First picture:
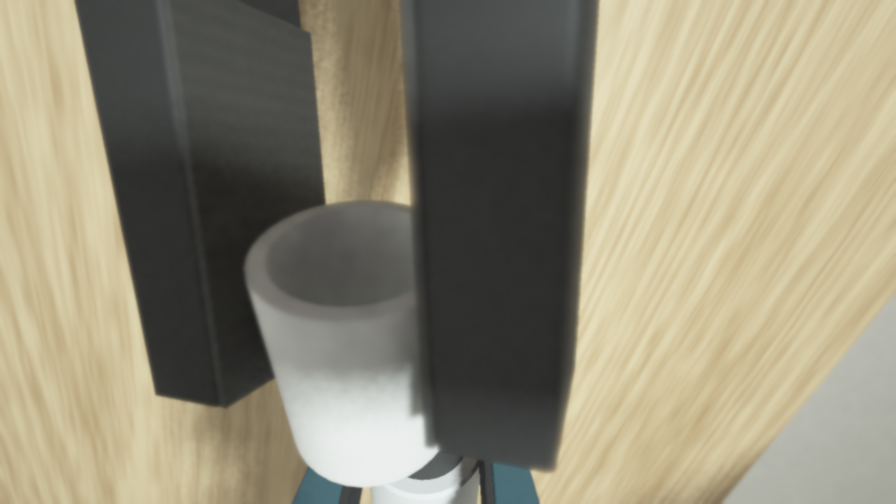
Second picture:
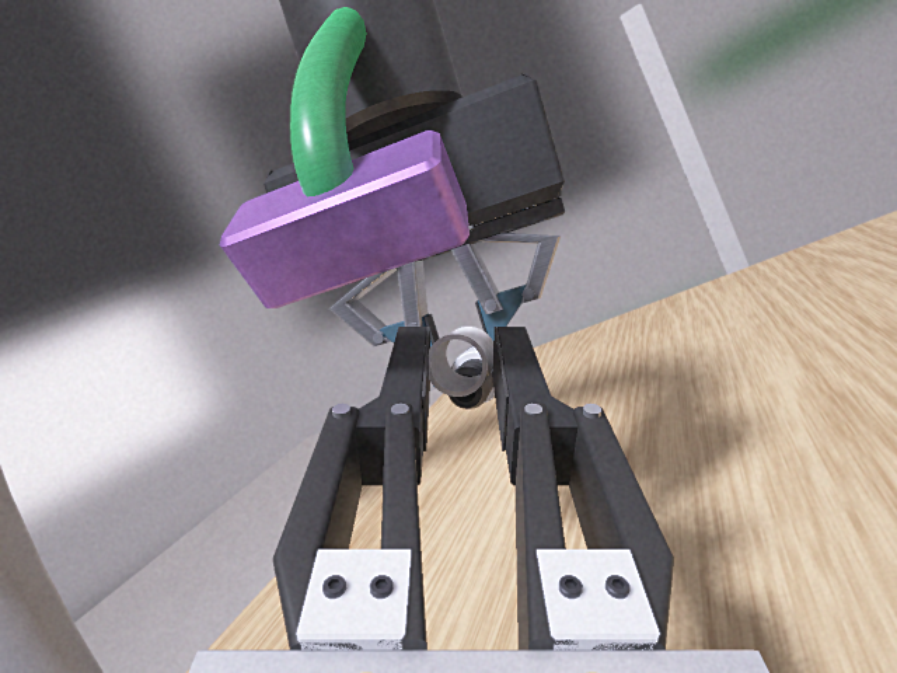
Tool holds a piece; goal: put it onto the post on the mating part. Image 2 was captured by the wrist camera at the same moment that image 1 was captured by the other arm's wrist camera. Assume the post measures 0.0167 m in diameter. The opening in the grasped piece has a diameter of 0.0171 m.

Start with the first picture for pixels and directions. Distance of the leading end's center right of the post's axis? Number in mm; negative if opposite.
-7.4
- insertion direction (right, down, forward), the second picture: [0.20, -0.11, 0.97]
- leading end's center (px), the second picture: (469, 354)
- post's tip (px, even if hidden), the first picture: (423, 338)
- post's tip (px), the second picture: (464, 391)
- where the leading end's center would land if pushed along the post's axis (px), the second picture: (469, 354)

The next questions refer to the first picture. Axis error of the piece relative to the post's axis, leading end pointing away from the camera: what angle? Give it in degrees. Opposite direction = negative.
0
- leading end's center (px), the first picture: (375, 409)
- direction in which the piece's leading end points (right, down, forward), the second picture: [0.20, -0.11, 0.97]
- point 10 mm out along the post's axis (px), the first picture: (423, 288)
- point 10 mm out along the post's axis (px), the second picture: (460, 397)
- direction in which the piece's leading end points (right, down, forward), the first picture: [-0.03, 0.82, 0.57]
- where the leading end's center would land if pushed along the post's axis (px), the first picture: (375, 410)
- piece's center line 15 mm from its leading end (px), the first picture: (365, 326)
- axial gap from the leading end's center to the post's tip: 0.2 mm

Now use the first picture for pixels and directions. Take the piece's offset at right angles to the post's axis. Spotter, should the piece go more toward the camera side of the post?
No

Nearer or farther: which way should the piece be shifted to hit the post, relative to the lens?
Farther

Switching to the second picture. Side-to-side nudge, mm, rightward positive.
-1.5 mm

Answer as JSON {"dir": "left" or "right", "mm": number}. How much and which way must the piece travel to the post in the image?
{"dir": "left", "mm": 1.5}

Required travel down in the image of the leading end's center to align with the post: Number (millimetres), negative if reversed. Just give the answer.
+14.1

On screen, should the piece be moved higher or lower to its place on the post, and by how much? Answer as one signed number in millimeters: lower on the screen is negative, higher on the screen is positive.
-14.1 mm
